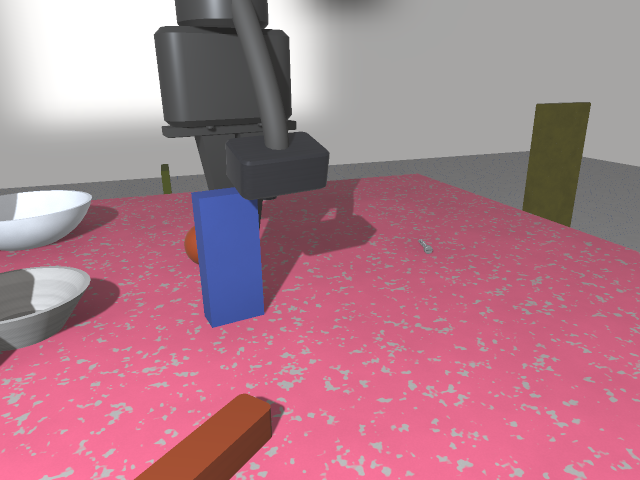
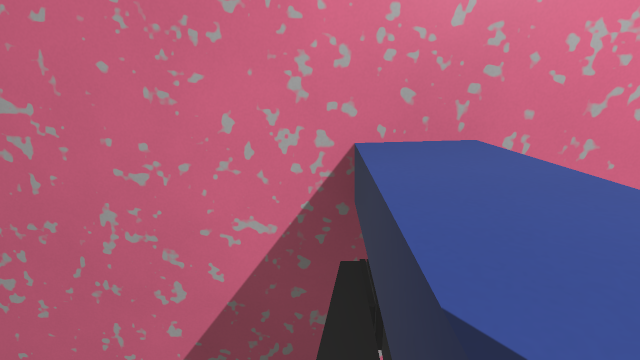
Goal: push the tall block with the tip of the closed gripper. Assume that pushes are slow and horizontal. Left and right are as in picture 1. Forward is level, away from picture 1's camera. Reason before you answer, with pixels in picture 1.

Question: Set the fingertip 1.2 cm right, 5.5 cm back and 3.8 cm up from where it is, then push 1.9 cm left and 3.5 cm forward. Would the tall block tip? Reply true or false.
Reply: Center of mass: (229, 256)
Path: (243, 252) to (223, 235)
The push is 5.5 cm up, and the edge of the base is 0.9 cm past the center of mass.
Tipping takes table friction over about 0.2, and most tables have more.
Answer: true
